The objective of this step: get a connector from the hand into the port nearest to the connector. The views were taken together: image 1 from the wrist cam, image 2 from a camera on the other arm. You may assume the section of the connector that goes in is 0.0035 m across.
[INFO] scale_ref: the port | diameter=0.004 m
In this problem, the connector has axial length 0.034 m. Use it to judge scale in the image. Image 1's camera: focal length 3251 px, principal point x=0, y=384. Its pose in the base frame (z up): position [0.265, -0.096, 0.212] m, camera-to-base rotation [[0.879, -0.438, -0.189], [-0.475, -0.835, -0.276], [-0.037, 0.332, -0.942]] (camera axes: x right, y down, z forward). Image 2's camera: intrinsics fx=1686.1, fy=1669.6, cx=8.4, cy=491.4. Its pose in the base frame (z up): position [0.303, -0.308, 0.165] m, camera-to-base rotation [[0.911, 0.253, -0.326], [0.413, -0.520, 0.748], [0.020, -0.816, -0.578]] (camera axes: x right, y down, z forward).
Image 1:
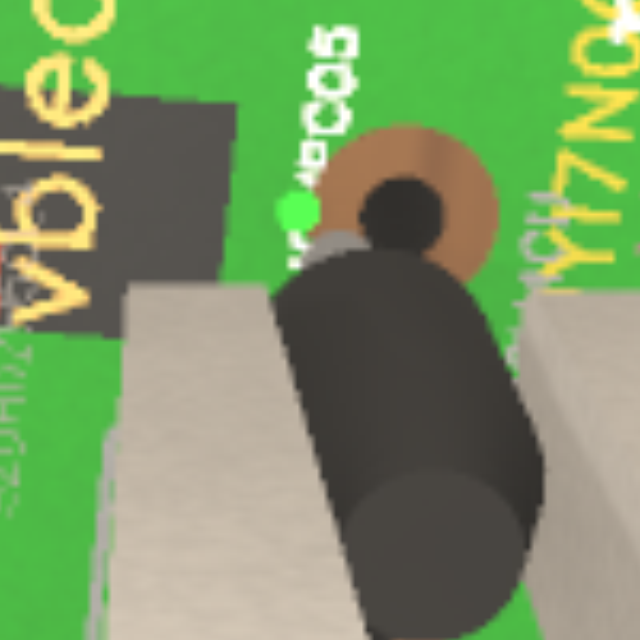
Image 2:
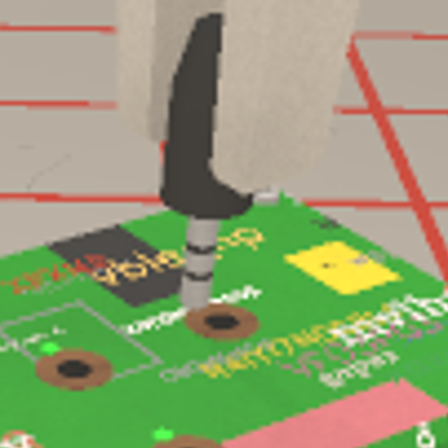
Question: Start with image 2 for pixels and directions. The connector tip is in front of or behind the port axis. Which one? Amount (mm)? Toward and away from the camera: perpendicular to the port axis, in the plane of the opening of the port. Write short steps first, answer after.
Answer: Image 2: tip at x=193, y=304, port at x=221, y=321
Image 1: tip at x=337, y=263, port at x=402, y=217
Let g be the gap along the axis, d the offset away from image 2's camera, and s the offset to the right in image 2
s ≈ -3.4 mm
In image 2 it looks 1.7 mm out along the axis: 0.87 g + 0.49 d = 1.7
In image 1 it looks 1.2 mm out along the axis: 0.3 g - 0.85 d - 0.44 s = 1.2
Solving: g = 1.5 mm, d = 0.9 mm
Final answer: Behind, 0.9 mm

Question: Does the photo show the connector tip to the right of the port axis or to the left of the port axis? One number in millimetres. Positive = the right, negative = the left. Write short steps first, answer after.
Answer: Tip at x=193, y=304, port at x=221, y=321
Gap along the axis ≈ 1.5 mm
Pushed straight in, it lands at x=192, y=315
Its miss has a component of 29.4 px to the left
Scale that way ≈ 8.58 px/mm
Offset = 29.4 / 8.58 = 3.4 mm
Final answer: -3.4

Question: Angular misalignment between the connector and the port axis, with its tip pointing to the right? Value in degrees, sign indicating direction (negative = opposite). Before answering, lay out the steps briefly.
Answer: Tip at x=193, y=304
20 mm back along its center line: x=212, y=149
If it were straight, that would be at x=208, y=146
The difference has a component of 3.7 px to the right
At about 9.14 px/mm, that's 3.7 / 9.14 = 0.4 mm
Its back end leans asin(0.4 / 20) = 1° that way, so its tip points to the left
Final answer: -1

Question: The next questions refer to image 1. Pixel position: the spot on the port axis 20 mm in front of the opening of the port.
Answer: x=442, y=359

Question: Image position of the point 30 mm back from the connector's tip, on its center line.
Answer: x=416, y=512

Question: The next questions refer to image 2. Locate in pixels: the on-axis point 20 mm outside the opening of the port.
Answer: x=238, y=164

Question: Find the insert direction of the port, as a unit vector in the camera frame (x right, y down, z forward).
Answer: [-0.02, 0.82, 0.58]

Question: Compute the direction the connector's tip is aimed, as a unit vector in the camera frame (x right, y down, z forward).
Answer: [-0.03, 0.79, 0.61]

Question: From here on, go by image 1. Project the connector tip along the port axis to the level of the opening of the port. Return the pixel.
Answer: x=335, y=254

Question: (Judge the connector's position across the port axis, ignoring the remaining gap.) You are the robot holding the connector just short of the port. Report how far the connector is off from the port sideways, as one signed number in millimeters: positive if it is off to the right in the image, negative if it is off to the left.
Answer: -3.4 mm

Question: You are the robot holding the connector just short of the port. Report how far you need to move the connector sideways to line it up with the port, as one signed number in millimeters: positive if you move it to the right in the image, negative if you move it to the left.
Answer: +3.4 mm

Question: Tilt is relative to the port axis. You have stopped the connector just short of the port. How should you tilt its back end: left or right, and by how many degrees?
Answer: Left, 2°

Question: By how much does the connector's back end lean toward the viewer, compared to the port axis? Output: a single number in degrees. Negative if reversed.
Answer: -1
